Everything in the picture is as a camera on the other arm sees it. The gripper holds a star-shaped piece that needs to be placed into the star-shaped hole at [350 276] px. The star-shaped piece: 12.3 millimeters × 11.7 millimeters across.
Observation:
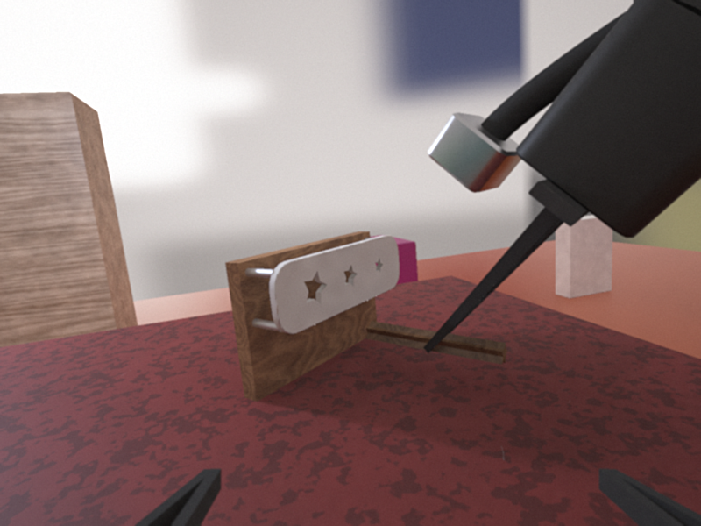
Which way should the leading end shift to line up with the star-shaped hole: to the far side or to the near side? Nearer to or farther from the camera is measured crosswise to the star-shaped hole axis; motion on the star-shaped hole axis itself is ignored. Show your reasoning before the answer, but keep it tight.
Leading end at x=370, y=330, star-shaped hole at x=350, y=276
Gap along the axis ≈ 11.7 mm
Pushed straight in, it lands at x=356, y=328
Its miss has a component of 11.6 px to the far side
Scale that way ≈ 0.86 px/mm
Offset = 11.6 / 0.86 = 13.5 mm
Answer: Near side
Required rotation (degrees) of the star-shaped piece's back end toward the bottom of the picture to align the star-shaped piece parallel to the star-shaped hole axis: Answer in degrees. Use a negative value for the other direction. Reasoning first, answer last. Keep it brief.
Leading end at x=370, y=330
50 mm back along its center line: x=440, y=343
If it were straight, that would be at x=439, y=341
The difference has a component of 1.9 px toward the bottom of the picture
At about 1.67 px/mm, that's 1.9 / 1.67 = 1.1 mm
Its back end leans asin(1.1 / 50) = 1° that way, so its leading end points toward the top of the picture
Answer: -1
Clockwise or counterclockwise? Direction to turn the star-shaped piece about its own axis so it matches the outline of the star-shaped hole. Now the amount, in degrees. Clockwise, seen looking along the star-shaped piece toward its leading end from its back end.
1° clockwise
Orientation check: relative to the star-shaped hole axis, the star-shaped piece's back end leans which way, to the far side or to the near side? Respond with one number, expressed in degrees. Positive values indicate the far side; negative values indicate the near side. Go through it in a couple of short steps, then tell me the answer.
If it were straight, the star-shaped piece would be seen about 57° from end-on
It's seen about 60° from end-on
Its back end leans 60 - 57 = 3° to the far side, so its leading end points to the near side
Answer: +3
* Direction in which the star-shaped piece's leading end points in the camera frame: [-0.83, -0.07, 0.55]
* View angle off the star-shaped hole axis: 53°
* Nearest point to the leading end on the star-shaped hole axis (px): x=364, y=277
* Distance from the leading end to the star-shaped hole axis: 37.2 mm
